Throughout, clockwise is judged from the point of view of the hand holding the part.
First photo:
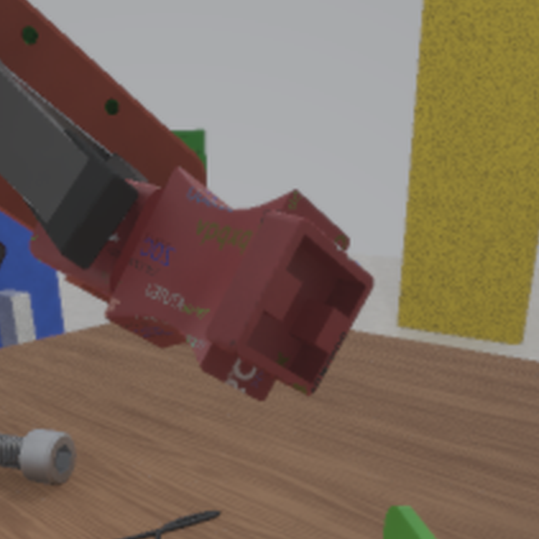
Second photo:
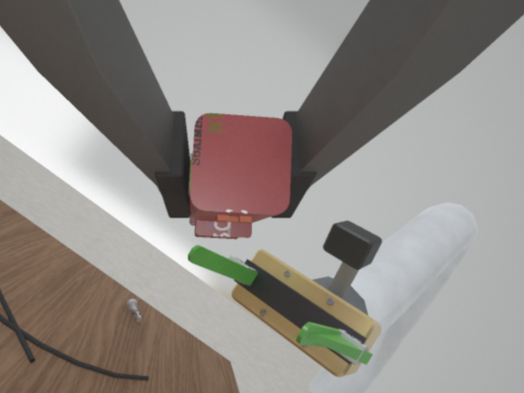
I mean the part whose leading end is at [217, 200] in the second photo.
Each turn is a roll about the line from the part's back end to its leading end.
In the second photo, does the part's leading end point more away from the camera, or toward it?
Away
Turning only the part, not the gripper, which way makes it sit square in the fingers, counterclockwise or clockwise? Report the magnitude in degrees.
3.1° counterclockwise
